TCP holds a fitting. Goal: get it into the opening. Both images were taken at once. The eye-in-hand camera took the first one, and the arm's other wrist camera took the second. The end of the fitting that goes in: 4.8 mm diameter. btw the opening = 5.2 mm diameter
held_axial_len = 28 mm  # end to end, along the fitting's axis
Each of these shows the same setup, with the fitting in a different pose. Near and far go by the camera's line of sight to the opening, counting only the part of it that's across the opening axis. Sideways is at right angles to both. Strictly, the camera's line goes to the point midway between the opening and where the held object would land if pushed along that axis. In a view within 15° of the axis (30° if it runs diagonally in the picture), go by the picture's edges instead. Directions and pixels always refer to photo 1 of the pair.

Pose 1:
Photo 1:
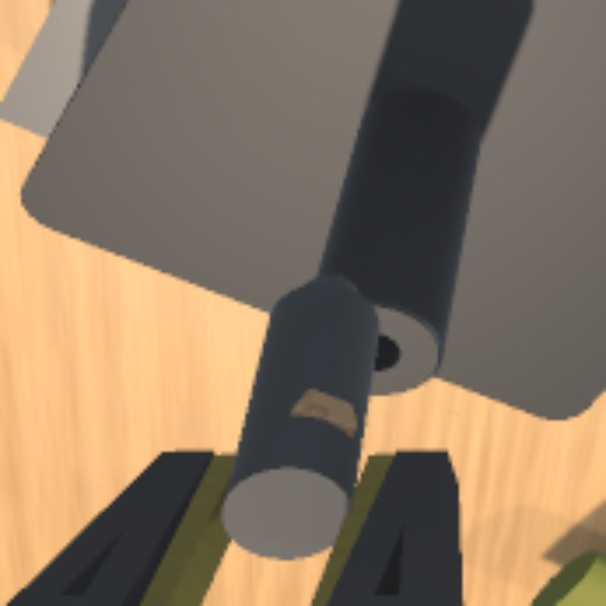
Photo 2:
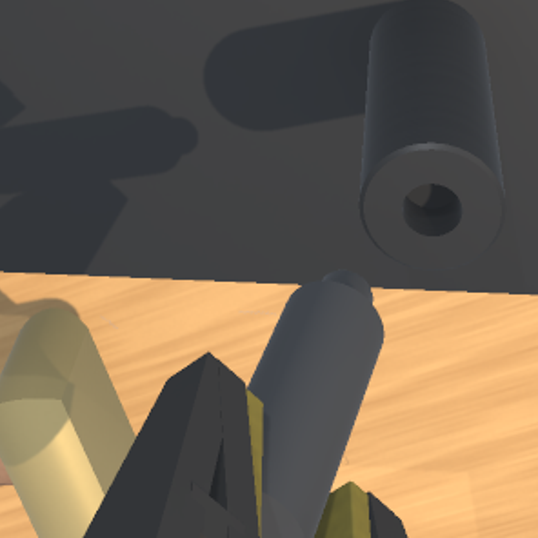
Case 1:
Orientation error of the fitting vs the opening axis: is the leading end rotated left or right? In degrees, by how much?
2.3° left
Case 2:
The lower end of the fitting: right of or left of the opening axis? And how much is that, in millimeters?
4.5 mm left
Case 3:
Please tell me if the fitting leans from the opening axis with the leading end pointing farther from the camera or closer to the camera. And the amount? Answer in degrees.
11.2° farther
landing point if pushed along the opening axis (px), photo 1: (336, 274)
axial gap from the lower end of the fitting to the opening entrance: 2.8 mm

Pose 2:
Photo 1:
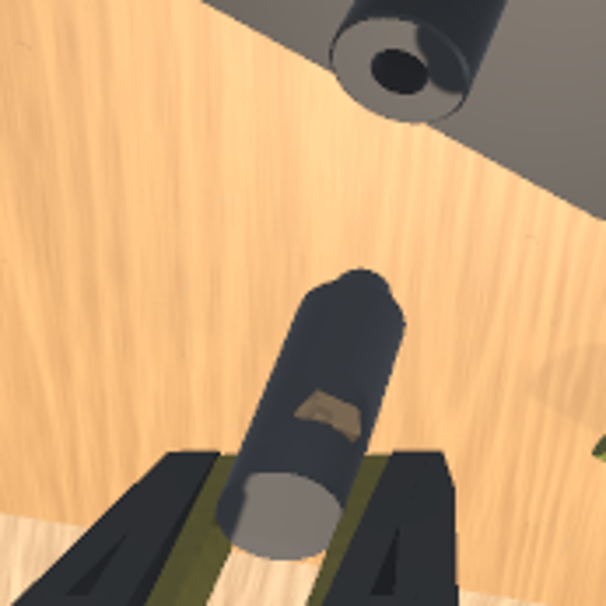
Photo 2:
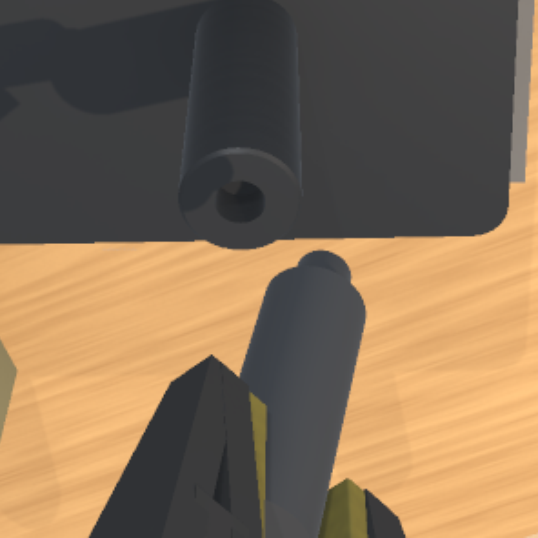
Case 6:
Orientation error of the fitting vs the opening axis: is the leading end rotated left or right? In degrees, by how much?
1.8° left
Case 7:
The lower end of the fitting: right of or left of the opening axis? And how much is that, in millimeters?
5.0 mm right
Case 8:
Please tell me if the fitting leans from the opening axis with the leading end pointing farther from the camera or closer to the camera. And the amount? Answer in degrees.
11.9° farther
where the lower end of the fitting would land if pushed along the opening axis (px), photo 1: (421, 157)
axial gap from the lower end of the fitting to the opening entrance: 18.5 mm
